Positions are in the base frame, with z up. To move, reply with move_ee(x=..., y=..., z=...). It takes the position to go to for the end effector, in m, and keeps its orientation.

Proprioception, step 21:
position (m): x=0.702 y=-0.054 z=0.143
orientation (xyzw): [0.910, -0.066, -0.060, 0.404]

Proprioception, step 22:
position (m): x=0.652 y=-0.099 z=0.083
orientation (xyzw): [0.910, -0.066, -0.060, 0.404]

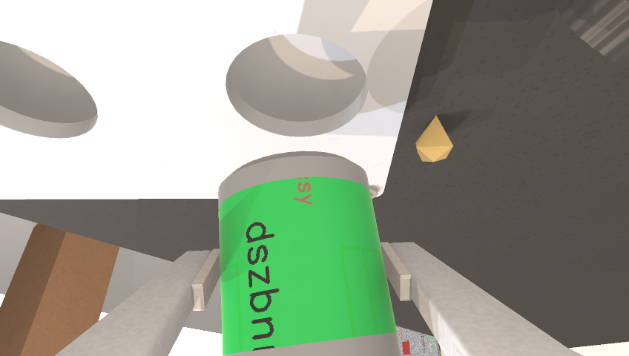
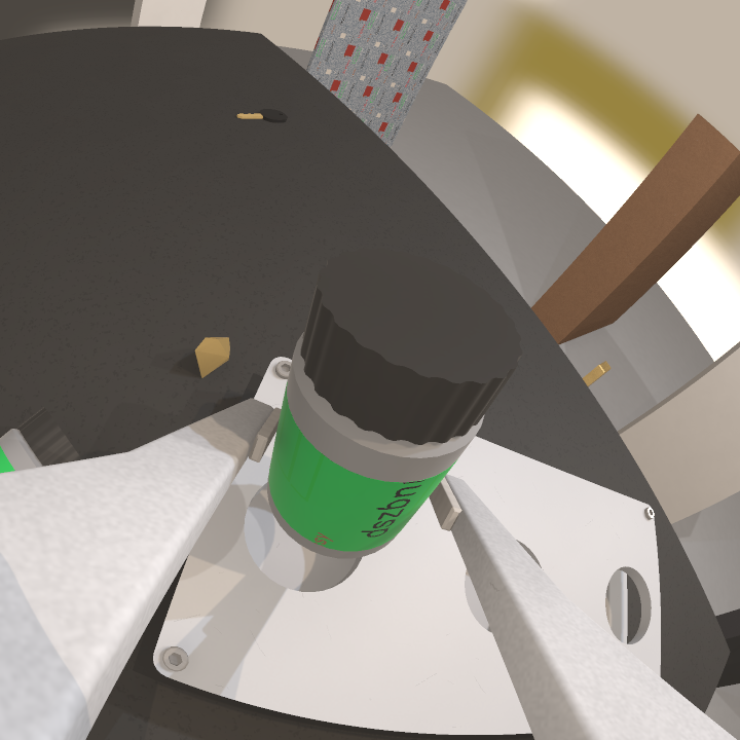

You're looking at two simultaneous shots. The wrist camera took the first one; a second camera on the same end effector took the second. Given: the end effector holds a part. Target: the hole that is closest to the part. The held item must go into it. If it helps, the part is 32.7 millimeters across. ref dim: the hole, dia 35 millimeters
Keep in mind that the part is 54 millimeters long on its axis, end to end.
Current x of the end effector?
0.652 m

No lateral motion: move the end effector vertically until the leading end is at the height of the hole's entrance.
move_ee(x=0.652, y=-0.099, z=0.059)
